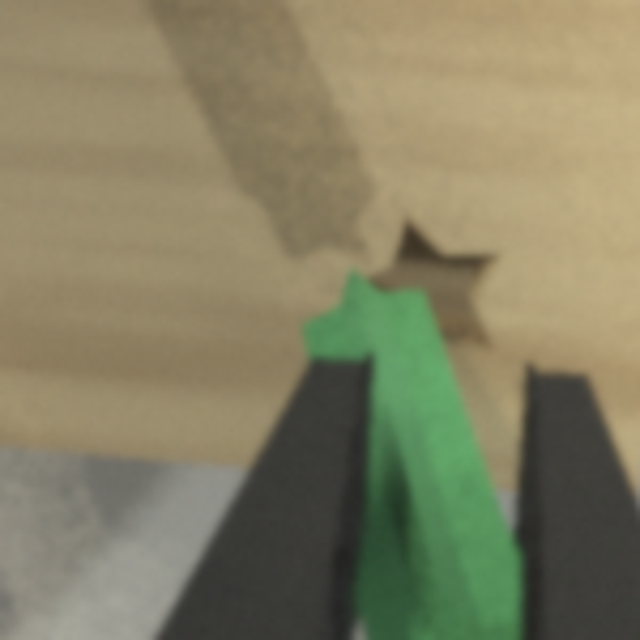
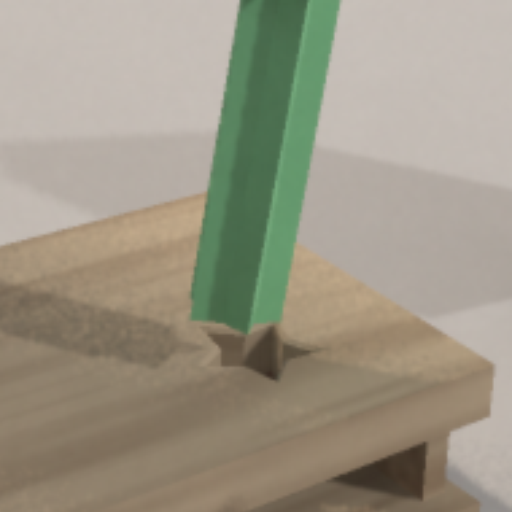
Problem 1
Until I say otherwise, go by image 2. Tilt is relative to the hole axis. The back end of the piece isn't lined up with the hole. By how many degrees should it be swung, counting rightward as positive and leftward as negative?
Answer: -7°
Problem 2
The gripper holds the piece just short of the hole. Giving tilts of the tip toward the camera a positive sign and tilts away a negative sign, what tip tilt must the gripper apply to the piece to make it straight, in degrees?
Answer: -7°
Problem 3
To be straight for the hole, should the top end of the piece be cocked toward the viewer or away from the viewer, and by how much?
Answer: Toward the viewer, 7°
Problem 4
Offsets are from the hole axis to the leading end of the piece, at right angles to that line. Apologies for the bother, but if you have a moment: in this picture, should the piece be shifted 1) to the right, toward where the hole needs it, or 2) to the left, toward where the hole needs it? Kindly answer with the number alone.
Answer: 1
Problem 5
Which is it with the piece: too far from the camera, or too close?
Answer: Too close to the camera, 3 mm.
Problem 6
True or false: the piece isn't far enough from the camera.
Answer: True
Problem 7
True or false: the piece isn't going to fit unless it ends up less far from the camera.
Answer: False
